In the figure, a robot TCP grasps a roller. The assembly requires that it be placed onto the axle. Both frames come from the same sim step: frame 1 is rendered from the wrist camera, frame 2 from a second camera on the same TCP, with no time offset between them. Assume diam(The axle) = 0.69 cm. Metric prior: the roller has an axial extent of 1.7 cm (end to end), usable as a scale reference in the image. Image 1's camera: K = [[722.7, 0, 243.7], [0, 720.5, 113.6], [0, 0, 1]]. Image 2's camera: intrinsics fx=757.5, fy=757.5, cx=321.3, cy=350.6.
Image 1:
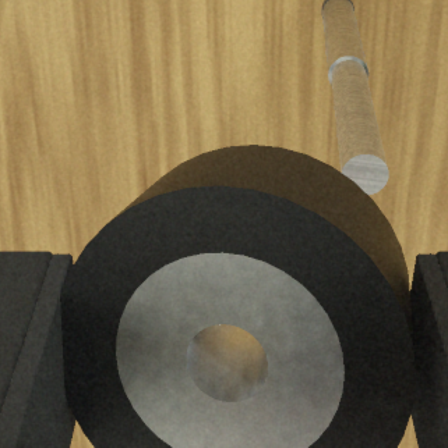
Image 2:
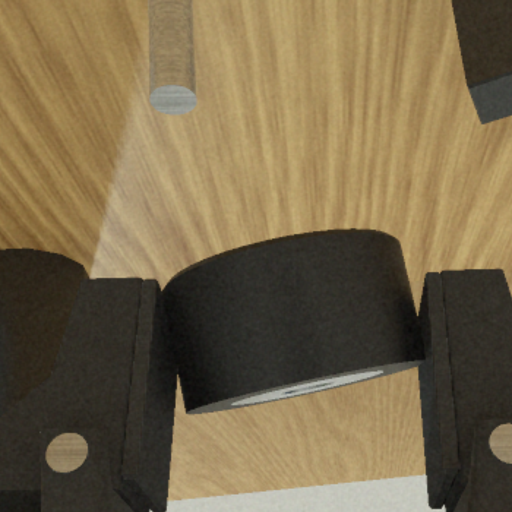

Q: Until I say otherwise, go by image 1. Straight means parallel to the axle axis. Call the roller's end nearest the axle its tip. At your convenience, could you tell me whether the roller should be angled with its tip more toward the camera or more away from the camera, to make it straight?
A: Toward

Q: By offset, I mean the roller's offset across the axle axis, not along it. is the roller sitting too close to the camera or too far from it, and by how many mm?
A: too close to the camera, 2 mm

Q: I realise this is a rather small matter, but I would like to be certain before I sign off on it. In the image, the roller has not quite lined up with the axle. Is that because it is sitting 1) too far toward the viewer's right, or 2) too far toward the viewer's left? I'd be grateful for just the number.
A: 2

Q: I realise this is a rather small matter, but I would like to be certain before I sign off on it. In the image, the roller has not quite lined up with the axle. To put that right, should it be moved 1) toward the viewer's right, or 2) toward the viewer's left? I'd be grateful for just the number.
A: 1

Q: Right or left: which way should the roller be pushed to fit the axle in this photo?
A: It should be pushed to the right.

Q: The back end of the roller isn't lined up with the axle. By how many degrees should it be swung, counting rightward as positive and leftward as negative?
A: +6°

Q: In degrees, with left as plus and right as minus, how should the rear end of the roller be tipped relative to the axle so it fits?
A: -6°
